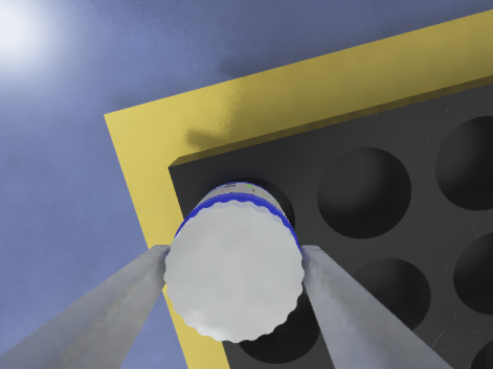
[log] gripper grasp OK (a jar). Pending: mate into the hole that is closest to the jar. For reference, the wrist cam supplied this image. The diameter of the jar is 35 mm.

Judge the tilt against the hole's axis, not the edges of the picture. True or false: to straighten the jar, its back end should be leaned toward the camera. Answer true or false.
false
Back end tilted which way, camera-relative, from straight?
Toward the camera.
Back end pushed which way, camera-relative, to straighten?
Away from the camera.
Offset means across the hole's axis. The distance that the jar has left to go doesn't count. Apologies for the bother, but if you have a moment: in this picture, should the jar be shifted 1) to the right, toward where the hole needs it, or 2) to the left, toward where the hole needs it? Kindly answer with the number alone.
1
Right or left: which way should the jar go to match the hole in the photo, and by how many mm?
Right, 4 mm
